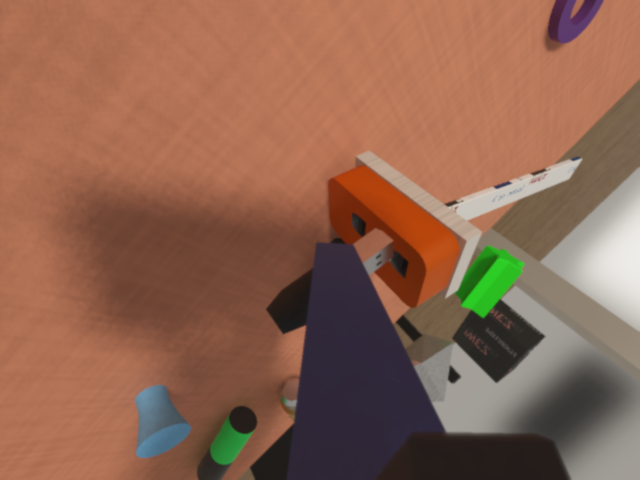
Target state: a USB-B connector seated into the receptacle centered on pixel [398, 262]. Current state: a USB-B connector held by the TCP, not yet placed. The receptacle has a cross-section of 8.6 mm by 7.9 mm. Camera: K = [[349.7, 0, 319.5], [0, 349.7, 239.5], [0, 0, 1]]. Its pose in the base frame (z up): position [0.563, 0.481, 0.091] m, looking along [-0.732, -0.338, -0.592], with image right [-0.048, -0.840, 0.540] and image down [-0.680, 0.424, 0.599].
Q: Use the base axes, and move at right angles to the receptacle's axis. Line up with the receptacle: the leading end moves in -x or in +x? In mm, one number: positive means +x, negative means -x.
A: -13
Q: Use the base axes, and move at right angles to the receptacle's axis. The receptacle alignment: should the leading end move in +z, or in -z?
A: +z
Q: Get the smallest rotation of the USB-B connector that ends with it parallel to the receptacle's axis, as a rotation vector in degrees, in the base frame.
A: [-2, 0, -9]
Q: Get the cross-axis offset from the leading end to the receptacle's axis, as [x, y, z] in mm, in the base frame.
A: [-13.1, 0.0, 1.0]
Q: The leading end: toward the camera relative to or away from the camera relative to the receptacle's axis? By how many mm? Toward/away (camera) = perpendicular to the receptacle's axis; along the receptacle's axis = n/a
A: Toward, 11 mm
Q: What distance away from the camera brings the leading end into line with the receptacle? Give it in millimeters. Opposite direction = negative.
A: 11
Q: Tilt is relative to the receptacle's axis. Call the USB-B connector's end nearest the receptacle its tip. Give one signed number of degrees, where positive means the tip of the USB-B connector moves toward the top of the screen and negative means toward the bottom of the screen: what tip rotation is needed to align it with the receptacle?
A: -7
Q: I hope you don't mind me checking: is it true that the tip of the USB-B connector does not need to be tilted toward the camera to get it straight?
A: Yes
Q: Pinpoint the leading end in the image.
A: (385, 240)
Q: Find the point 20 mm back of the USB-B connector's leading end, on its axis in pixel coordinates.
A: (330, 281)
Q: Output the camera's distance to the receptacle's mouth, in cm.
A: 11.4 cm
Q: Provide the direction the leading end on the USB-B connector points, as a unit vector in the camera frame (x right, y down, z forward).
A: [0.80, -0.55, 0.24]
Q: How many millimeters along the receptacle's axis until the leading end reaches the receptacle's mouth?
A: 6 mm
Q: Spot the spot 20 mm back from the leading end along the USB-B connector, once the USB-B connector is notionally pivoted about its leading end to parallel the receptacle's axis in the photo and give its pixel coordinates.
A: (327, 272)
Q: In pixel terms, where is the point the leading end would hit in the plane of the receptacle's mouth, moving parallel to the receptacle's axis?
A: (401, 232)
